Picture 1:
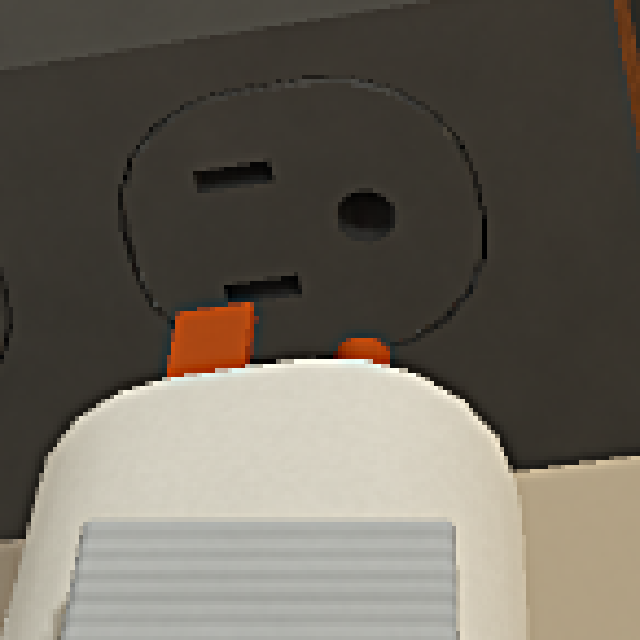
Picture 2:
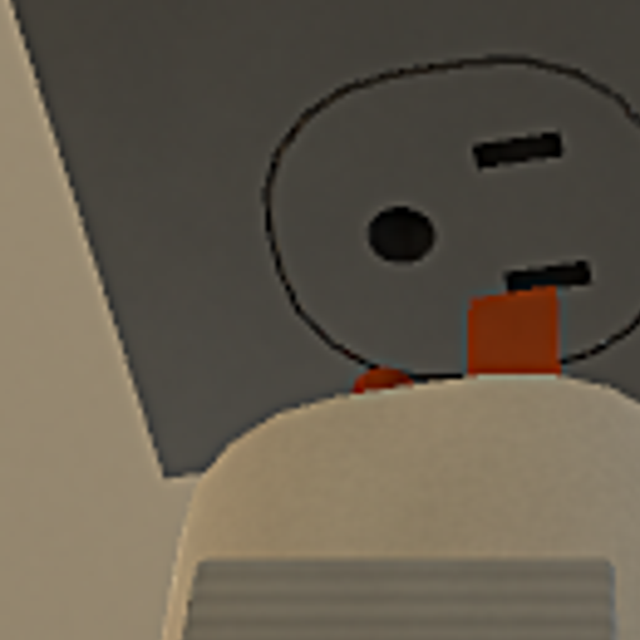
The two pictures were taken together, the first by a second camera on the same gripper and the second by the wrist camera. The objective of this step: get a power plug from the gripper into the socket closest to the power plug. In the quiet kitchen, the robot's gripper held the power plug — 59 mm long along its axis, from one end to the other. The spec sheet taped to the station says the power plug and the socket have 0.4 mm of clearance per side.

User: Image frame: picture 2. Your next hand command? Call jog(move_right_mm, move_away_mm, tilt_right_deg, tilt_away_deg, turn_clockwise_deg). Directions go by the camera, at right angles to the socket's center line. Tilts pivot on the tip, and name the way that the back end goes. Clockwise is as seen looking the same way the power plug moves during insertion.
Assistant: jog(0.1, 0.2, 0, 0, 0)
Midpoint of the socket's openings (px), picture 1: (302, 226)
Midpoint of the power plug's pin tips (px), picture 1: (293, 365)
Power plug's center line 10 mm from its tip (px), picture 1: (285, 448)
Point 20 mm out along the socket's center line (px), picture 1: (291, 370)
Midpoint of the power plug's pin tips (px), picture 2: (462, 376)
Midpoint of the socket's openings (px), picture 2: (471, 224)
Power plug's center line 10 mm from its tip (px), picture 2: (459, 471)
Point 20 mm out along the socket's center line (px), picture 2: (463, 387)
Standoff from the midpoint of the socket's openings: 19.1 mm
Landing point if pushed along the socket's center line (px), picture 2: (469, 222)
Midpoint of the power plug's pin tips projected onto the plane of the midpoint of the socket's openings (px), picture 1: (304, 228)
